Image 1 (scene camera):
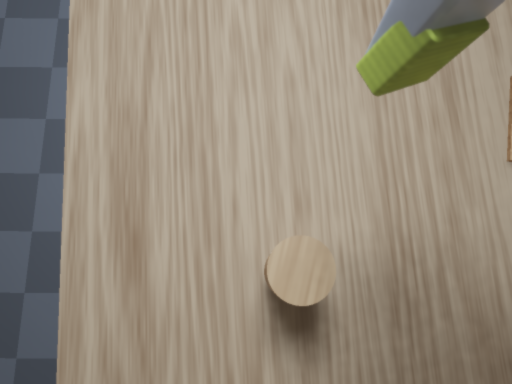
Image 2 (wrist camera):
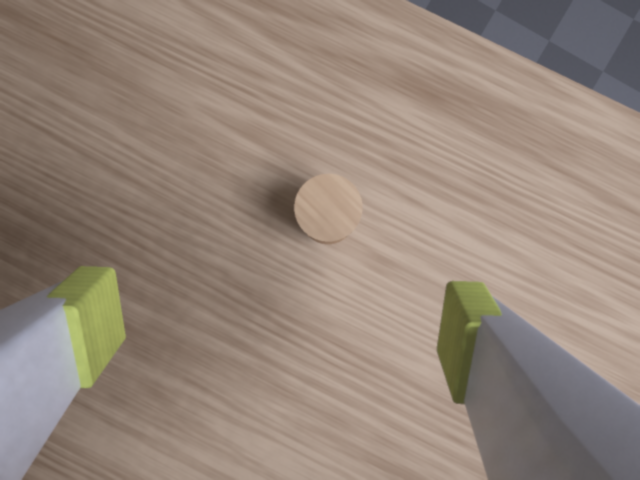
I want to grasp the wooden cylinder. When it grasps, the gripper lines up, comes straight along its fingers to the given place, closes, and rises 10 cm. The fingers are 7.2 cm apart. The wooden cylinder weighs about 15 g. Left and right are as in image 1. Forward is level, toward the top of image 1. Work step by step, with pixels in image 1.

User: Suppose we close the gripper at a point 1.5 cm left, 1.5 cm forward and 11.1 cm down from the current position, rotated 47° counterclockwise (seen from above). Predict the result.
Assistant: Open fingertips: (252, 207) and (399, 246)
Their height above the table: 0.7 cm
Way in: clear.
Between the pads: nothing. They close 0.5 cm to the side of it.
Answer: The fingers miss it, and close on air.
